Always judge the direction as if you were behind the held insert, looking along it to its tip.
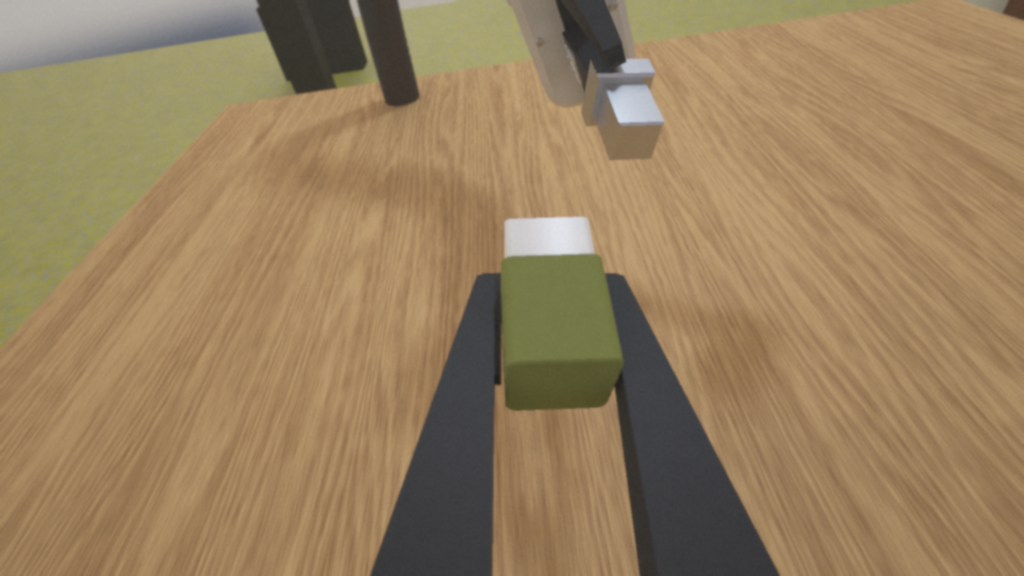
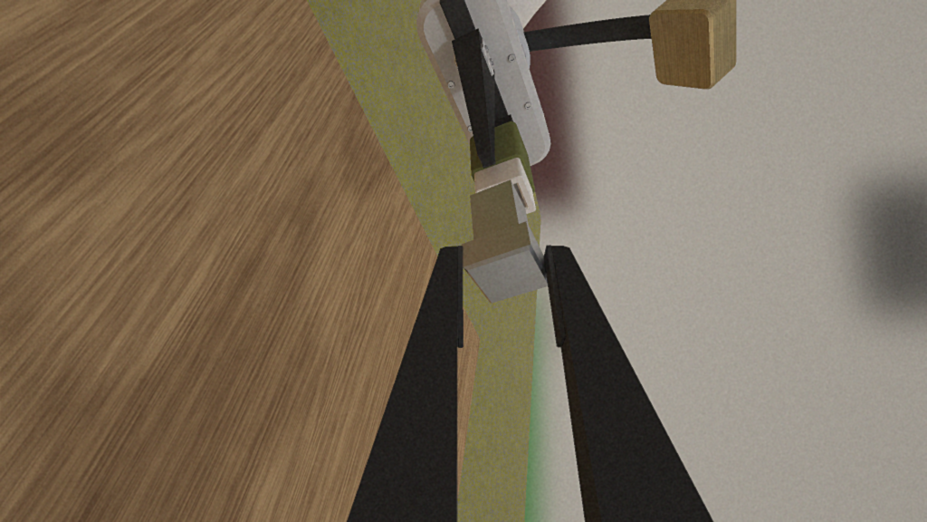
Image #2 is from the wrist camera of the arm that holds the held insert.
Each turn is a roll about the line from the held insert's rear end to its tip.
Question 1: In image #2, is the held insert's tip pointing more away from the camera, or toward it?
away
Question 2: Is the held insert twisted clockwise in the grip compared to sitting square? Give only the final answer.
no
